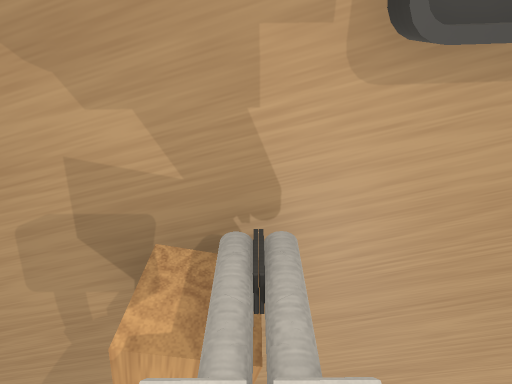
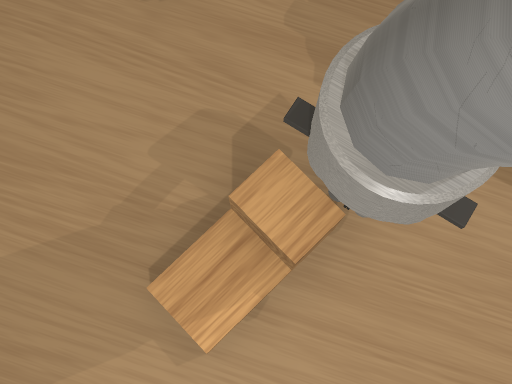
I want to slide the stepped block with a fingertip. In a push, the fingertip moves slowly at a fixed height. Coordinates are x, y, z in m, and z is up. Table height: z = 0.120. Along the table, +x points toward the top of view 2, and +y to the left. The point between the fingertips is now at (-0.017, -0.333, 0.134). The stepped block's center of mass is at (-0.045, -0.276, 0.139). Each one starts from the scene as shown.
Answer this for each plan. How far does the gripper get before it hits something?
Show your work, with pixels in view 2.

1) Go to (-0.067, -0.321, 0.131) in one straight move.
Path of the gripper's tip: (355, 193) to (336, 276)
Height above the table: 0.014 m to 0.011 m
After 0.012 m, a finger hits the stepped block at (334, 204).
Answer: About 0.012 m

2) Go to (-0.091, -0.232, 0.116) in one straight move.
Path of the gripper's tip: (355, 193) to (189, 317)
Height above the table: 0.014 m to -0.004 m
After 0.010 m, a finger hits the stepped block at (324, 194).
Answer: About 0.010 m

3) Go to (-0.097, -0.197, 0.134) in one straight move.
Path of the gripper's tip: (355, 193) to (125, 327)
Height above the table: 0.014 m to 0.014 m
After 0.010 m, a finger hits the stepped block at (322, 193).
Answer: About 0.010 m
